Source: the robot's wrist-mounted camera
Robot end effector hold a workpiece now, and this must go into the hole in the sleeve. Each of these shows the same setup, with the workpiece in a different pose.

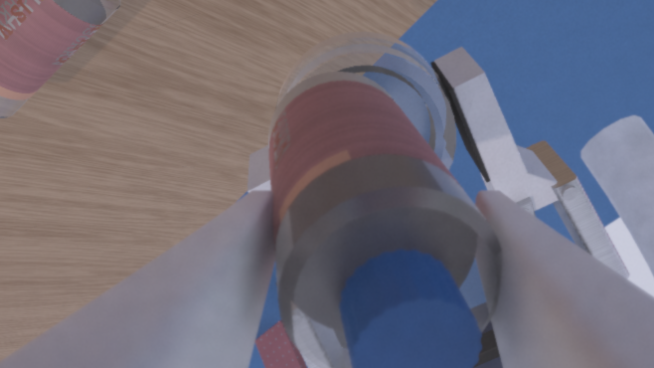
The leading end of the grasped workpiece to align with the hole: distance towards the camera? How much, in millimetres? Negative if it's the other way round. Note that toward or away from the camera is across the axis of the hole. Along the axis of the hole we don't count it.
-6
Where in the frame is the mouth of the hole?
(367, 145)
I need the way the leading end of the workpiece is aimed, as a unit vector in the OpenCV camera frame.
[-0.18, -0.47, 0.86]

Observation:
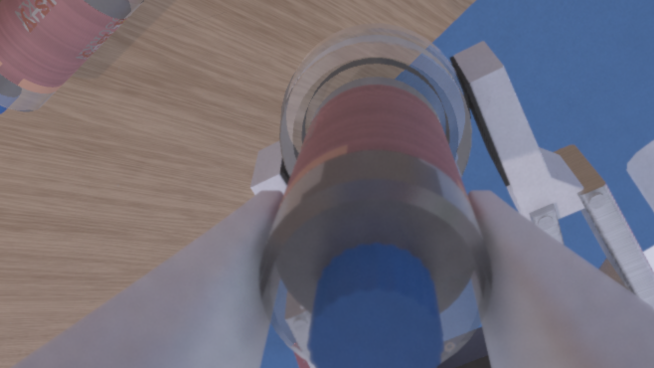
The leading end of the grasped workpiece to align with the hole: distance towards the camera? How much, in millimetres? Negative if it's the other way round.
0
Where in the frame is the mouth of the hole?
(375, 142)
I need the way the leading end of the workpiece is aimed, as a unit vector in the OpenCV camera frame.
[0.00, -0.45, 0.89]

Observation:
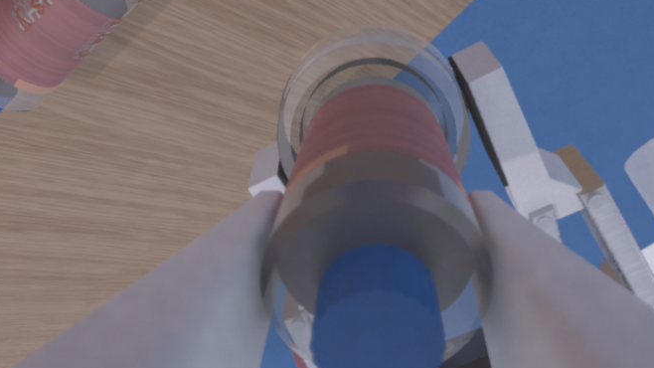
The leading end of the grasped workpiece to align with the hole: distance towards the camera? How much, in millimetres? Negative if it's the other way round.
0
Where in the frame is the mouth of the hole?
(373, 142)
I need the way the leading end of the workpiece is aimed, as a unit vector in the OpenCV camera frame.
[-0.01, -0.45, 0.89]

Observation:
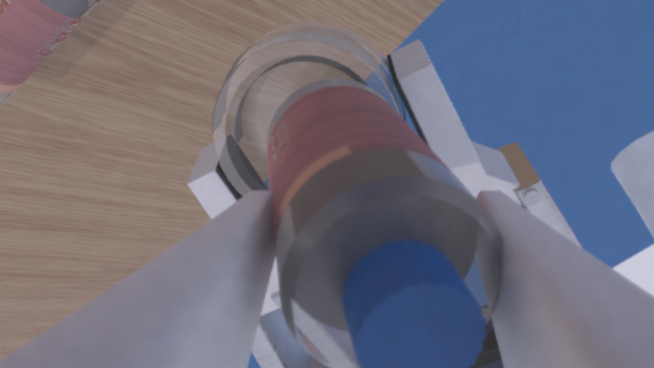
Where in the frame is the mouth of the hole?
(307, 139)
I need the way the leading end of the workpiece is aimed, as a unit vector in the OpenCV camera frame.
[-0.19, -0.43, 0.88]

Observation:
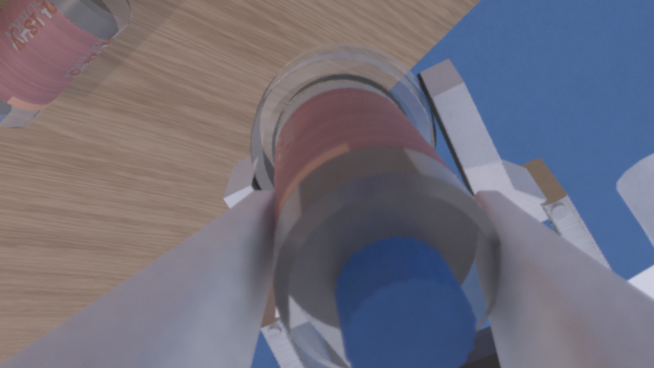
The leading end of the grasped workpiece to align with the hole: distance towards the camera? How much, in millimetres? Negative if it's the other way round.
-4
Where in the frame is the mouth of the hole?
(342, 154)
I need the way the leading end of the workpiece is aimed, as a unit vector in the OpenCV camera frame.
[-0.15, -0.42, 0.89]

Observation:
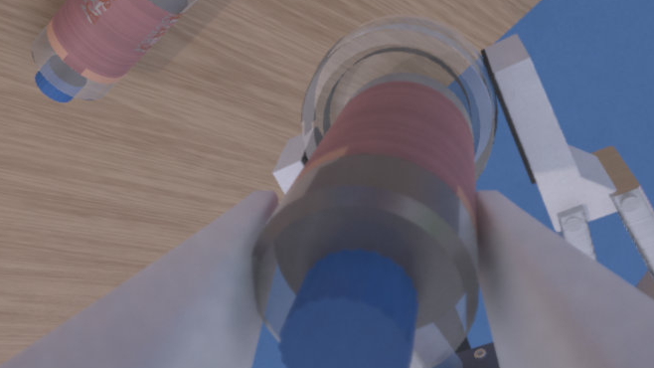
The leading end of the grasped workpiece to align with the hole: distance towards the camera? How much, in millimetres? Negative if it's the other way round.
+1
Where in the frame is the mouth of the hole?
(395, 131)
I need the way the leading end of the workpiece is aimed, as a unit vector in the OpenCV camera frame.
[0.13, -0.47, 0.87]

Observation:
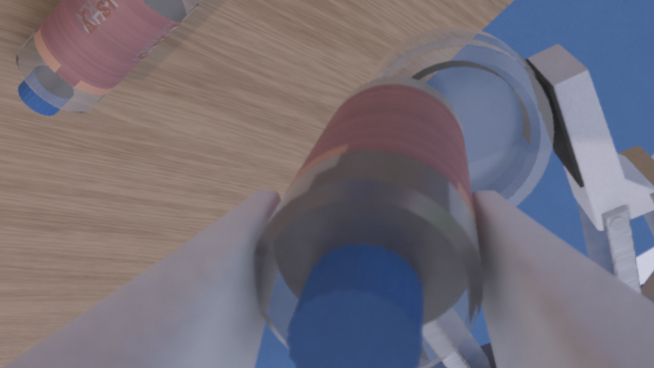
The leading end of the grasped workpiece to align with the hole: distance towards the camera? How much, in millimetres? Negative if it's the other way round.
-6
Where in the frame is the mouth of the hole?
(458, 144)
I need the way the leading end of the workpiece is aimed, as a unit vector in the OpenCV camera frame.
[0.09, -0.45, 0.89]
